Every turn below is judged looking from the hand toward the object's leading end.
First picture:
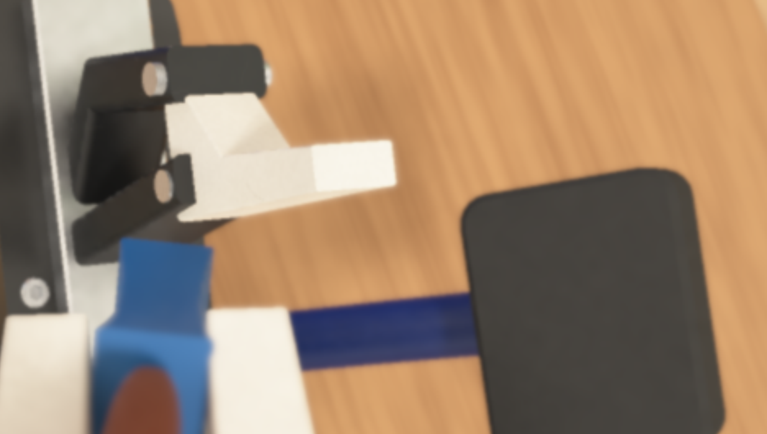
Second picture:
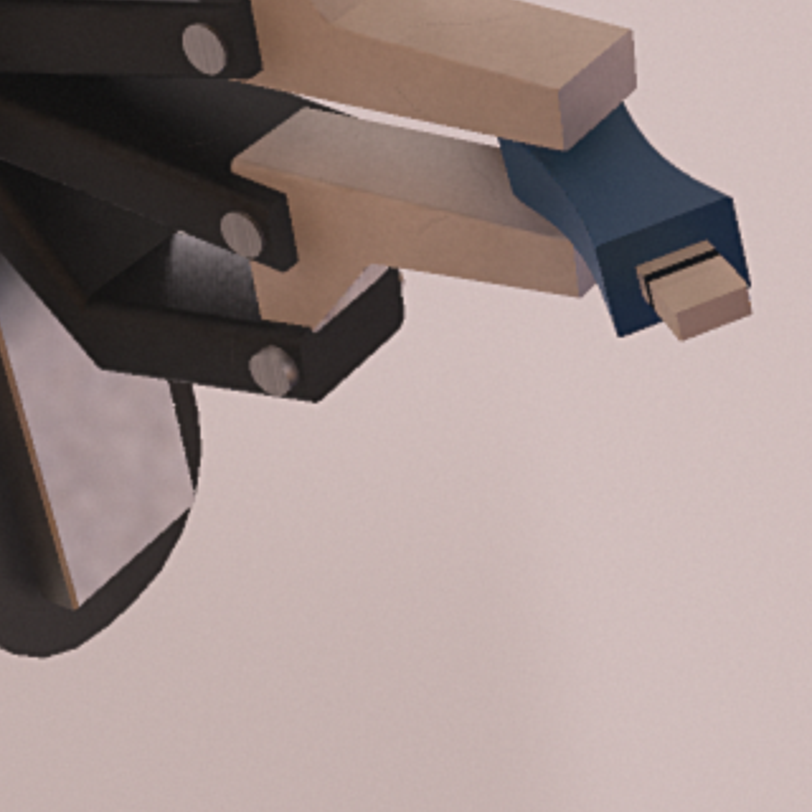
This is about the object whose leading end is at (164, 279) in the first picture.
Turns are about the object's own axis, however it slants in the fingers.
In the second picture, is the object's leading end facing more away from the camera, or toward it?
toward
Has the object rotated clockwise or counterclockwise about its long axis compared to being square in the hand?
clockwise
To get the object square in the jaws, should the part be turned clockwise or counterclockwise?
counterclockwise
